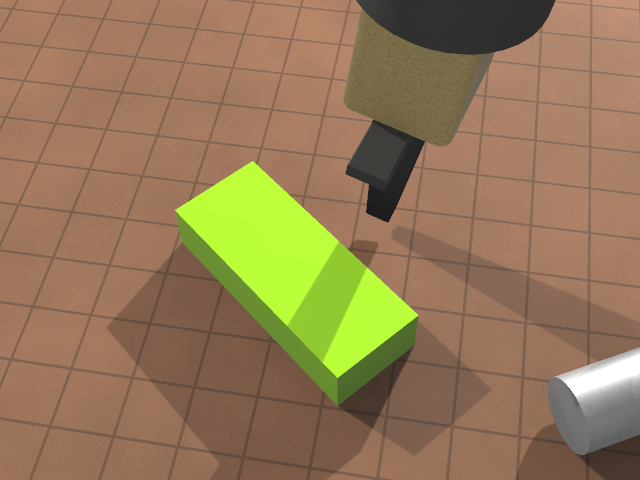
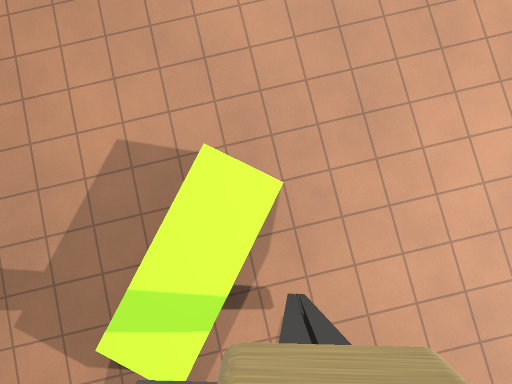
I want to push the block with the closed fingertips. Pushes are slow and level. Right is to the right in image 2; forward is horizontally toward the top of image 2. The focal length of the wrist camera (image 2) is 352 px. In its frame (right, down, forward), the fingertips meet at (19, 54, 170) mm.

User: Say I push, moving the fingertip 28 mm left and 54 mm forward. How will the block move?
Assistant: It slides, and turns counterclockwise by about 20° (seen from above).

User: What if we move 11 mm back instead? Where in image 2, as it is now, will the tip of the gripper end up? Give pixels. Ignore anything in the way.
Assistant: (295, 327)

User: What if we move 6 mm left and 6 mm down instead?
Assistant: (283, 301)

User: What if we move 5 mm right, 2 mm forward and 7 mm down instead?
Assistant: (303, 297)

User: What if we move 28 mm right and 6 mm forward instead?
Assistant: (353, 291)
